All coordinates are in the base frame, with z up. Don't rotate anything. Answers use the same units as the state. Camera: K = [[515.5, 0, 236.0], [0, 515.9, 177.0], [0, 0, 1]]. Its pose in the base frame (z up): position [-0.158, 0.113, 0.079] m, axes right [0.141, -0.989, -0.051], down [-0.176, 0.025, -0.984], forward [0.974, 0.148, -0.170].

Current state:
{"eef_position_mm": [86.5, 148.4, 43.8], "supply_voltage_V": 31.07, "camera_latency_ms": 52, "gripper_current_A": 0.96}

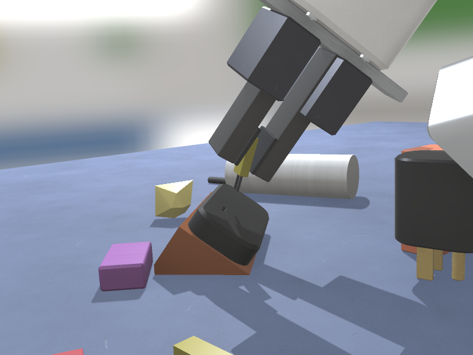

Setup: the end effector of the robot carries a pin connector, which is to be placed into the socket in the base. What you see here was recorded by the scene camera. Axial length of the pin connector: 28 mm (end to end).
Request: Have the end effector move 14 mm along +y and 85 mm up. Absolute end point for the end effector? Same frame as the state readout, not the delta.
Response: [86.5, 162.4, 128.8]
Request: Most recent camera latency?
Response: 52 ms
